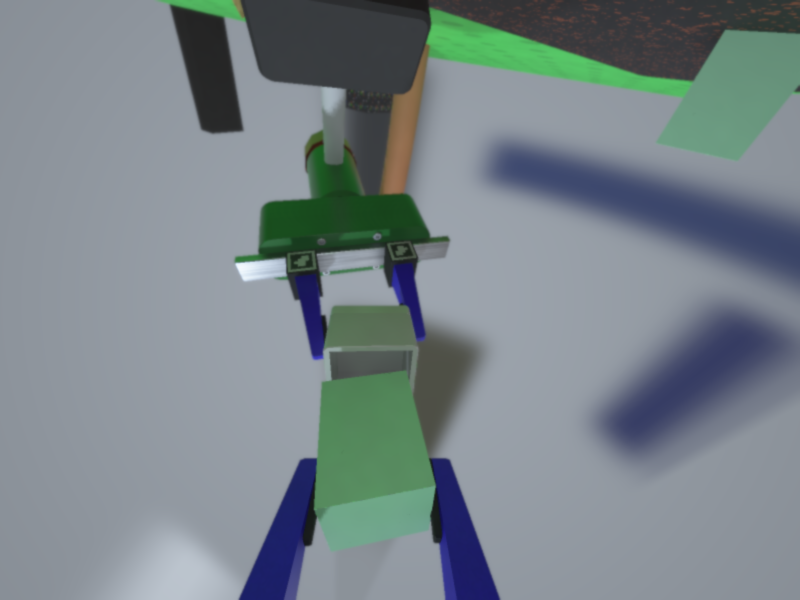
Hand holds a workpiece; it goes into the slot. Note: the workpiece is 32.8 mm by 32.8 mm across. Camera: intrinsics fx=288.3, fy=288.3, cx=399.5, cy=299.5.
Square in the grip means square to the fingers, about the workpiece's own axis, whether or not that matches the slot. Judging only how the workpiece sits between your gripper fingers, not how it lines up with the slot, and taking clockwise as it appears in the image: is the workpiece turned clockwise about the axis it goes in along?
No
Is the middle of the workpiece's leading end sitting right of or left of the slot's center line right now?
left
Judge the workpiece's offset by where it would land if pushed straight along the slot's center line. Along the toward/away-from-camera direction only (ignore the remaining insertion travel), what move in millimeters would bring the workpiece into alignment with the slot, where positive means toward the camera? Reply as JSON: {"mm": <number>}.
{"mm": 4.2}
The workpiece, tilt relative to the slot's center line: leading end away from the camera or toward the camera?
toward
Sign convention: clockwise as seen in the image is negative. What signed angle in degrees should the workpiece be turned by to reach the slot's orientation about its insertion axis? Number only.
-3.9
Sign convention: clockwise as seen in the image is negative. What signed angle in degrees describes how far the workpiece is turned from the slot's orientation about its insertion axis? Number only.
3.9
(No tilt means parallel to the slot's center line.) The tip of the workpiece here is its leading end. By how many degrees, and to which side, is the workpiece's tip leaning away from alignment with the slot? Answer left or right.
4.6 degrees, left
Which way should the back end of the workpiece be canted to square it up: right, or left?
It should be canted left.
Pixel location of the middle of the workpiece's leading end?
[367, 402]
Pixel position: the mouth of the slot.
[371, 380]
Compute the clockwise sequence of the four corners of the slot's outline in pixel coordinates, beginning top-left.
[329, 351], [412, 350], [406, 405], [333, 408]
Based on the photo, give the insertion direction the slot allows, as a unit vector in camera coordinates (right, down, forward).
[-0.10, -0.51, 0.85]
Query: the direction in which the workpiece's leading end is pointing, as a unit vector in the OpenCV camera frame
[-0.17, -0.55, 0.81]
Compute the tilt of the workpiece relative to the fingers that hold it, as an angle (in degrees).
9.5°
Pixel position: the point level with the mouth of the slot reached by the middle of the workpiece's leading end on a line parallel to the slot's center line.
[367, 387]
